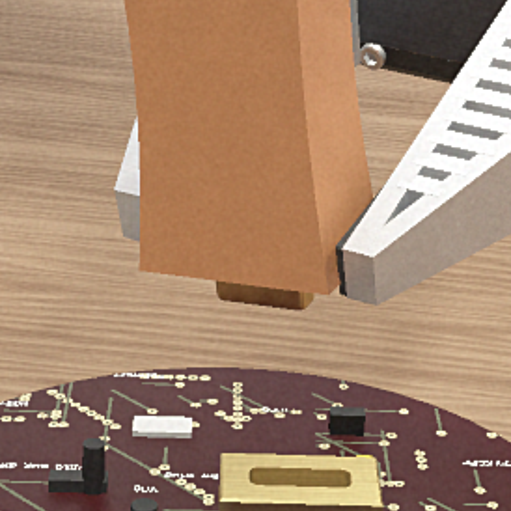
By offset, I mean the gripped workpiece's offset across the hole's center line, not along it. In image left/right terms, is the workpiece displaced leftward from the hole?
Yes
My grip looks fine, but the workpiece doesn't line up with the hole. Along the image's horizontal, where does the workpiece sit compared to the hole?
To the left of it.
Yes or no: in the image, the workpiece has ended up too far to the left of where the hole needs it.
Yes
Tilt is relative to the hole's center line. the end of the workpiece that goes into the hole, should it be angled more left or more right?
left
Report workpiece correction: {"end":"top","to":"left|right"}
{"end":"top","to":"right"}
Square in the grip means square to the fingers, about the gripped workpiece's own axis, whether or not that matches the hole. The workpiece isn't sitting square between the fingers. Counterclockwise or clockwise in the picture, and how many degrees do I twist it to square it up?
Clockwise, 3°
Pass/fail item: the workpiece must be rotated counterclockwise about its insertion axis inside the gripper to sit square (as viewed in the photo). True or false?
False
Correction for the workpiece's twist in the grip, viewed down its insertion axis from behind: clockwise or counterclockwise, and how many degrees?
Clockwise 3°
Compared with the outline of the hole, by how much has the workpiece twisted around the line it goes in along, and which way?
Clockwise, 27°.
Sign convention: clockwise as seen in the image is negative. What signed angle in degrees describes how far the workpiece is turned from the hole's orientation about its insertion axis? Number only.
-27
